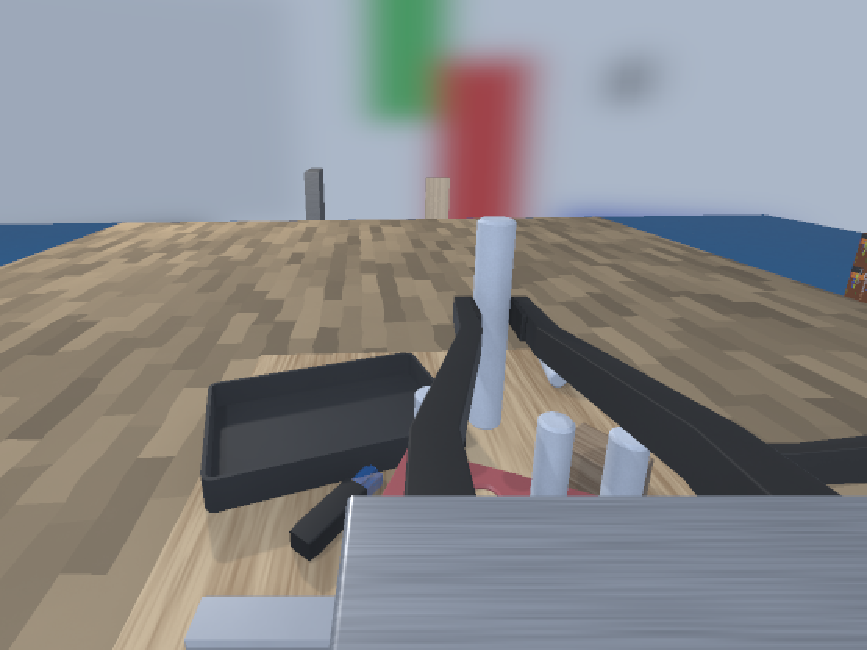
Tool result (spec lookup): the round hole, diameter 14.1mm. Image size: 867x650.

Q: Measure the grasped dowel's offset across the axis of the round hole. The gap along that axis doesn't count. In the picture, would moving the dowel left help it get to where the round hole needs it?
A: No
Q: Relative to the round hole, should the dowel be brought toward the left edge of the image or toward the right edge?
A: It should be brought toward the right edge.
